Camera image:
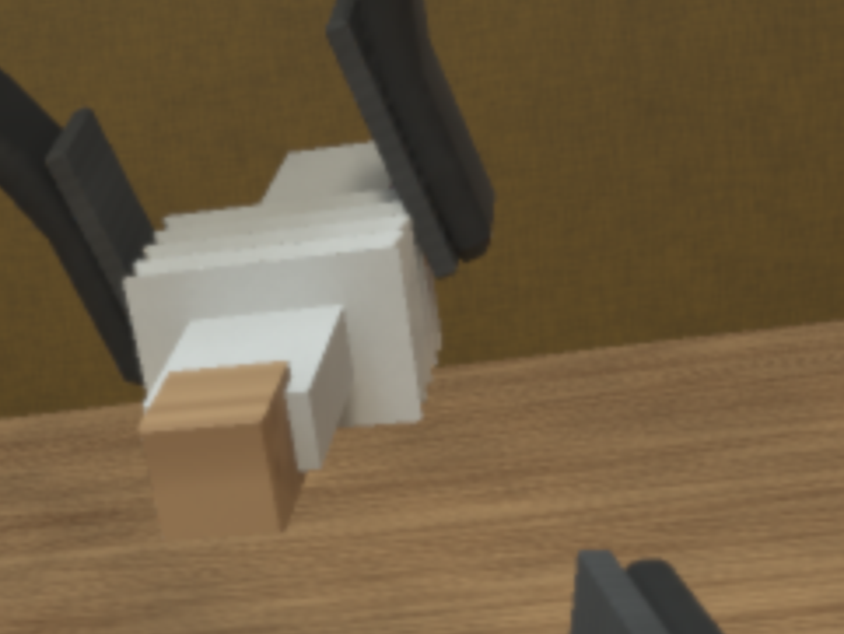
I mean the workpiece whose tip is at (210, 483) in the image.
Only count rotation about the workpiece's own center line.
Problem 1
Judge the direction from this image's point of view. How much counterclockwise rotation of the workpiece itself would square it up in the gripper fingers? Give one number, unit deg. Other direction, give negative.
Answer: +15.4
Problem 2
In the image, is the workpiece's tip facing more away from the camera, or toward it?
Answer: Toward
